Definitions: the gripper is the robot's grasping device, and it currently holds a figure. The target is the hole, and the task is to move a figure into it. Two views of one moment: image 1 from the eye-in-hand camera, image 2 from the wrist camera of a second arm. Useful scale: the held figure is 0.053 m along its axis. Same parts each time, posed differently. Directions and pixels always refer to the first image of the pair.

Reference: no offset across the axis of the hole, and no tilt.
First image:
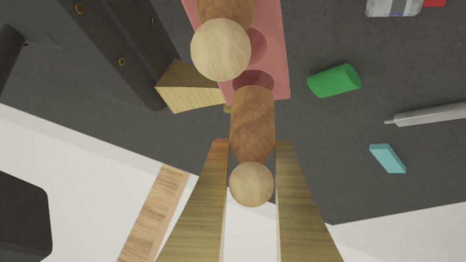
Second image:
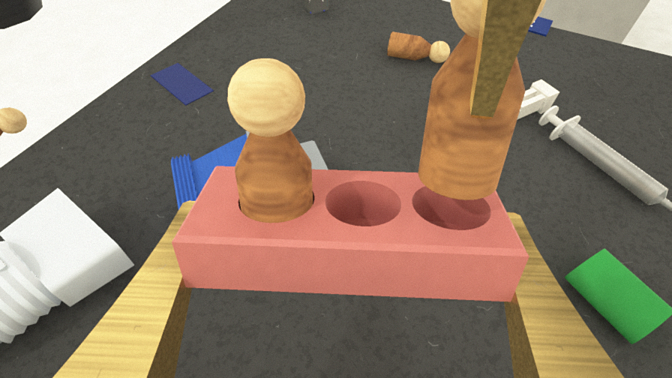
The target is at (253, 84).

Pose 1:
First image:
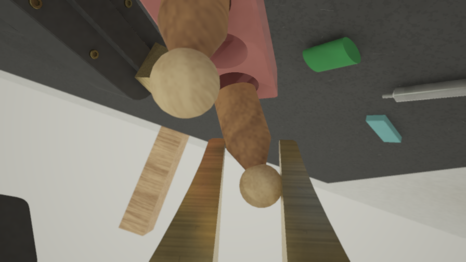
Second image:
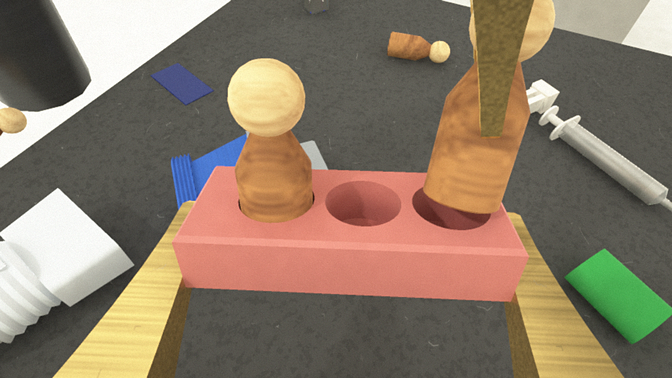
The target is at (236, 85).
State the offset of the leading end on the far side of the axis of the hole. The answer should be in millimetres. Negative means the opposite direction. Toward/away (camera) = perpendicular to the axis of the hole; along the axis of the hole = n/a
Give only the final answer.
1.9
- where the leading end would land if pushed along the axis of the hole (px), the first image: (234, 87)

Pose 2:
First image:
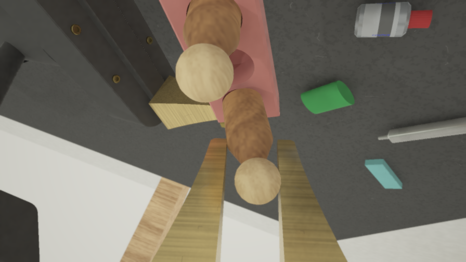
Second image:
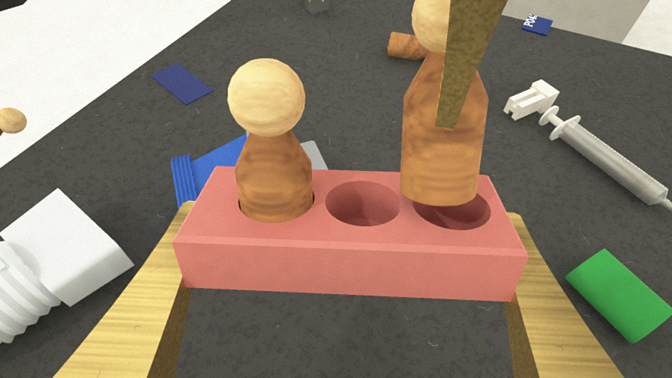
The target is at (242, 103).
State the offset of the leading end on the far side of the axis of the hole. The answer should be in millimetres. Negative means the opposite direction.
-4.3
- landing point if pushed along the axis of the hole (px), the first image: (242, 97)

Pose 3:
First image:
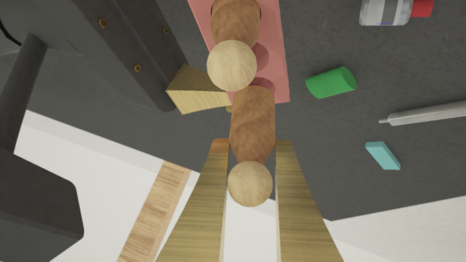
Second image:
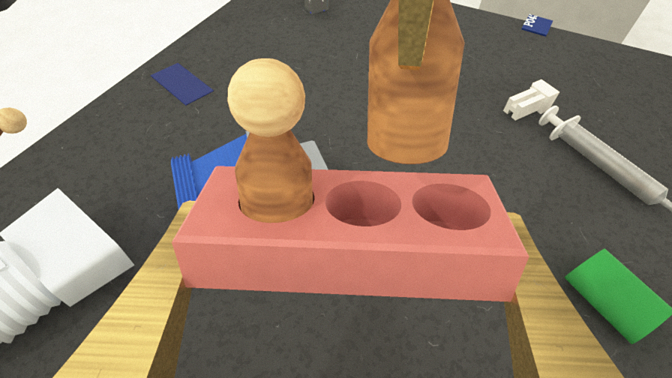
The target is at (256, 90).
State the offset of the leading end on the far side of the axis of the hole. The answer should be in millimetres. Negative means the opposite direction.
-13.9
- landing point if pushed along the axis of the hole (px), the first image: (254, 72)

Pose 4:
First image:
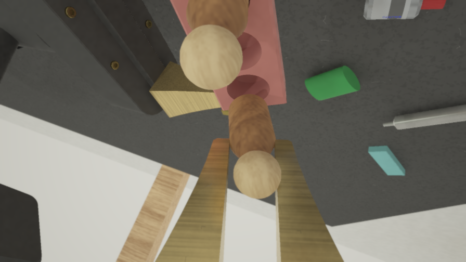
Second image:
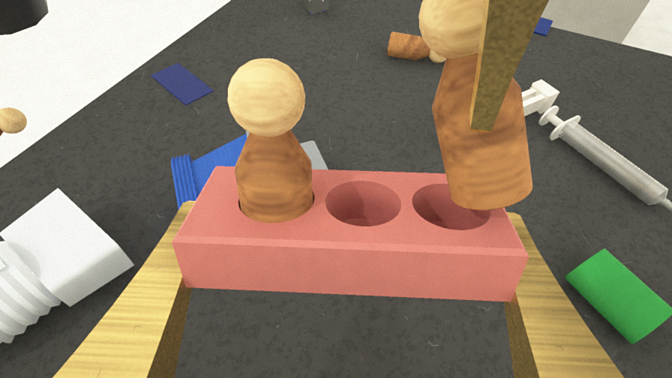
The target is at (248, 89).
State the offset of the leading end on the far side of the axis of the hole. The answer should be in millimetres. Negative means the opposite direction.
8.9
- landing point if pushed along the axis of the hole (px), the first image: (248, 101)

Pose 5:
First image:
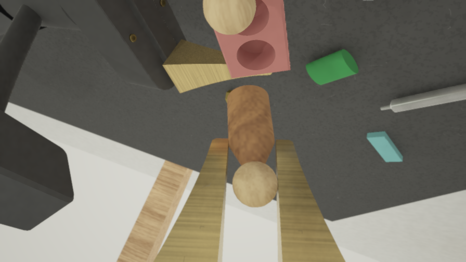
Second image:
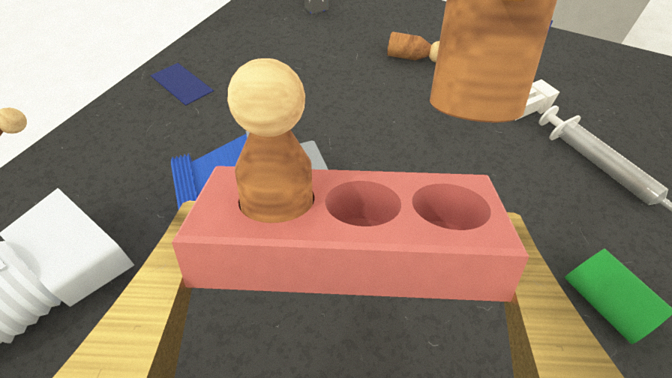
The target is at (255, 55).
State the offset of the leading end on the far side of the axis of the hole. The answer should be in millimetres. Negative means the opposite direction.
0.2
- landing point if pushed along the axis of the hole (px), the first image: (249, 56)
